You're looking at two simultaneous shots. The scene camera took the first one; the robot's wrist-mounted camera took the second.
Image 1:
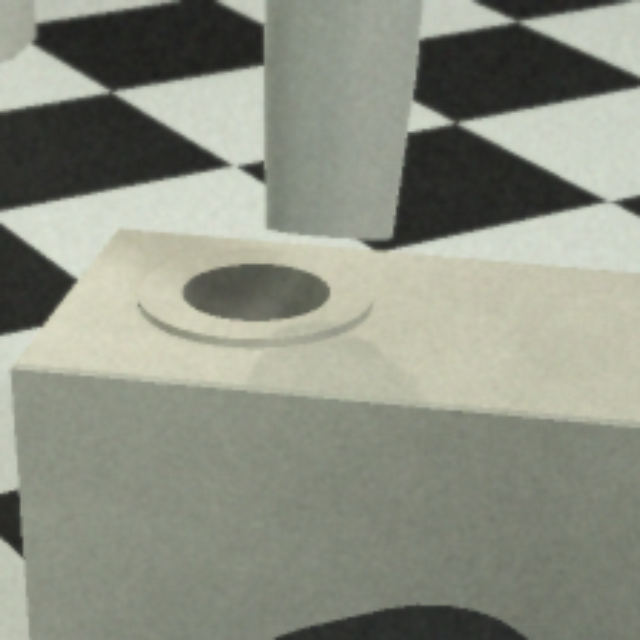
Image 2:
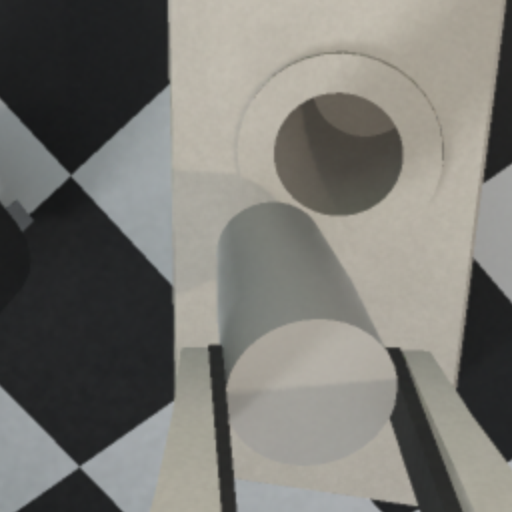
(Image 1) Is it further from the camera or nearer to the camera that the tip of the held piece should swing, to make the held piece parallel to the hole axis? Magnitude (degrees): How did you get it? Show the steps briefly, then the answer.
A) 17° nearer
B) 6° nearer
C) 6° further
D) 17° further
If it were straight, the held piece would be seen about 69° from end-on
It's seen about 86° from end-on
Its back end leans 86 - 69 = 17° further from the camera, so its tip points nearer to the camera
So: D

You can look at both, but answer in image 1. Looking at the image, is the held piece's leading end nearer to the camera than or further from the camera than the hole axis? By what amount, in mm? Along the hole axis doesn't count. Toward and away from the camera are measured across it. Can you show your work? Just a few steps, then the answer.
Image 1: tip at (328, 232), hole at (256, 291)
Image 2: tip at (269, 251), hole at (337, 156)
Let g be the gap along the axis, d the offset away from image 1's camera, and s the offset to the right in image 1
s ≈ 10.0 mm
In image 1 it looks 7.9 mm out along the axis: 0.92 g + 0.38 d - 0.01 s = 7.9
In image 2 it looks -4.5 mm across the axis (right is positive): 0.87 d + 0.49 s = -4.5
Solving: g = 13.2 mm, d = -10.8 mm
So: nearer, 10.8 mm

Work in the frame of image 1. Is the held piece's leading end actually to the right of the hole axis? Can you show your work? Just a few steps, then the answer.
Tip at (328, 232), hole at (256, 291)
Gap along the axis ≈ 13.0 mm
Pushed straight in, it lands at (328, 322)
Its miss has a component of 72.0 px to the right
Scale that way ≈ 7.18 px/mm
Offset = 72.0 / 7.18 = 10.0 mm
So: yes

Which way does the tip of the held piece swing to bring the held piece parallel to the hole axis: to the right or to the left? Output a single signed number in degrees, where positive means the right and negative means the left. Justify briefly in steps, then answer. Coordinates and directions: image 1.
Tip at (328, 232)
20 mm back along its center line: (339, 80)
If it were straight, that would be at (329, 87)
The difference has a component of 10.7 px to the right
At about 7.59 px/mm, that's 10.7 / 7.59 = 1.4 mm
Its back end leans asin(1.4 / 20) = 4° that way, so its tip points to the left
So: 4
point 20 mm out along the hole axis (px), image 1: (254, 155)
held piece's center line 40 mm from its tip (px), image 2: (307, 382)
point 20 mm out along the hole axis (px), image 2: (320, 200)
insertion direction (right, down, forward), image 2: [0.29, -0.46, 0.84]
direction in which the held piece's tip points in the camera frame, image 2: [-0.01, -0.48, 0.88]
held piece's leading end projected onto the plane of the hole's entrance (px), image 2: (283, 221)

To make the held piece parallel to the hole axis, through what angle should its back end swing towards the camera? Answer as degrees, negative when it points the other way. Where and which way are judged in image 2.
-5

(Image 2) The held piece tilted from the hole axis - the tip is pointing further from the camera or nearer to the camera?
further
